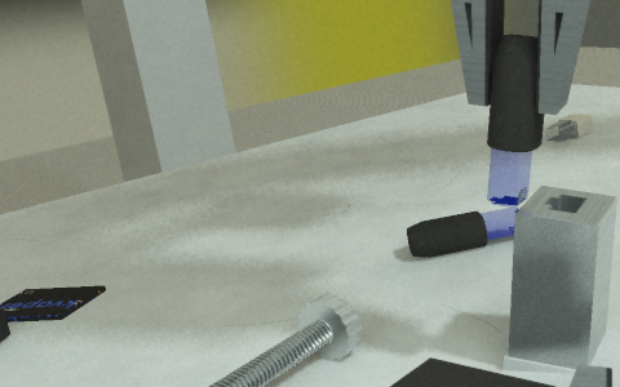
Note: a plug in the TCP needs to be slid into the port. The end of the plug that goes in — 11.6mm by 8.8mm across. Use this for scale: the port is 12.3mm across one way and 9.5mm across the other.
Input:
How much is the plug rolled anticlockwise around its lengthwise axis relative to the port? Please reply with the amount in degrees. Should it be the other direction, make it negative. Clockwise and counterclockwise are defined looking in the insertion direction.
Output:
1
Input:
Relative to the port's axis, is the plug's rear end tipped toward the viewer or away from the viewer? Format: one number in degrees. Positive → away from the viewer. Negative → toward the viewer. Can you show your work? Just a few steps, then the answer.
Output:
If it were straight, the plug would be seen about 69° from end-on
It's seen about 76° from end-on
Its rear end leans 76 - 69 = 7° away from the viewer, so its tip points toward the viewer
Answer: 7
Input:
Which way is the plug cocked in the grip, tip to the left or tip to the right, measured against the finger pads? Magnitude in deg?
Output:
0°
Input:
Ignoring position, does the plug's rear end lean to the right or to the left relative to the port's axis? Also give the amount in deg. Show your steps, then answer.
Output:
Tip at [509, 201]
30 mm back along its center line: [519, 89]
If it were straight, that would be at [514, 91]
The difference has a component of 4.2 px to the right
At about 3.93 px/mm, that's 4.2 / 3.93 = 1.1 mm
Its rear end leans asin(1.1 / 30) = 2° that way, so its tip points to the left
Answer: 2° right
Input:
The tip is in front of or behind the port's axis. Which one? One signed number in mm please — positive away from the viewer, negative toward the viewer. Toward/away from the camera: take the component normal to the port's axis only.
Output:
-6.9
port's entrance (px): [568, 203]
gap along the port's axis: 2.4 mm
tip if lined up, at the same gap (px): [568, 195]
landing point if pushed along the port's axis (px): [509, 210]
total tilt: 7°
